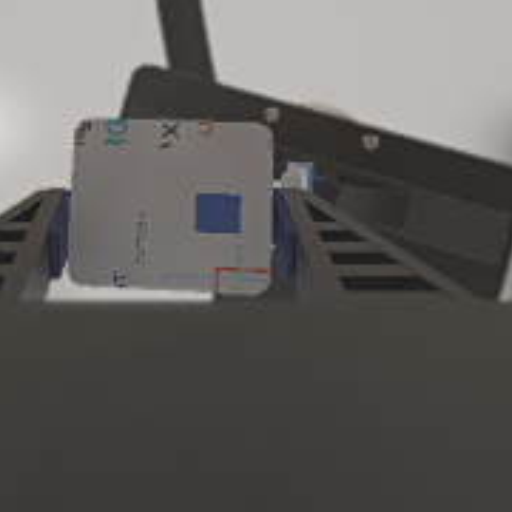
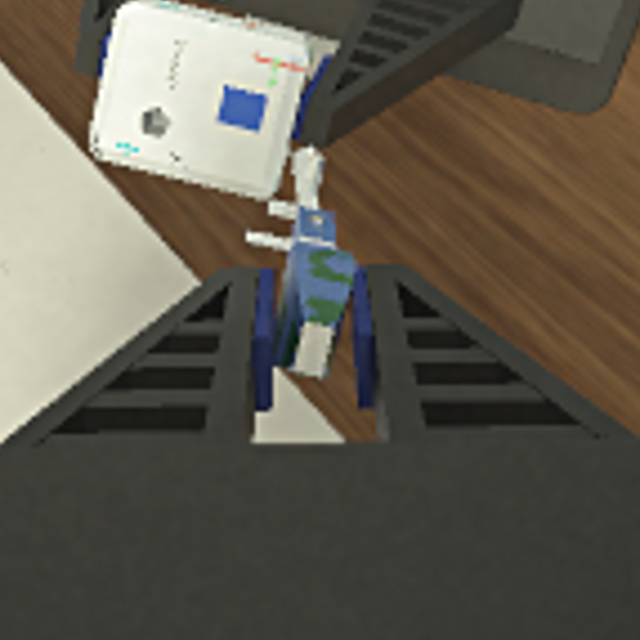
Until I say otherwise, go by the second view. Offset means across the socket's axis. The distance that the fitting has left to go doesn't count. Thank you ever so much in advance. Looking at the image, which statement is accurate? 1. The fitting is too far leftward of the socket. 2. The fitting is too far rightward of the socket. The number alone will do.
2

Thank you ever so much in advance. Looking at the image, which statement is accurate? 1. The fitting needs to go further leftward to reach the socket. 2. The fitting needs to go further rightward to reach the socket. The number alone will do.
1

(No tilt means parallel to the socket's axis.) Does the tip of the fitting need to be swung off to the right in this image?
Yes.

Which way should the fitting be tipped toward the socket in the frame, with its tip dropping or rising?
dropping

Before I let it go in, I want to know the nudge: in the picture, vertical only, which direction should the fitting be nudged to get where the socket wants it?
Up

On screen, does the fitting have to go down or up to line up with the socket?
Up

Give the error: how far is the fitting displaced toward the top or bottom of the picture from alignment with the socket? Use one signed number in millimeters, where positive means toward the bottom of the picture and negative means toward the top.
+5.2 mm
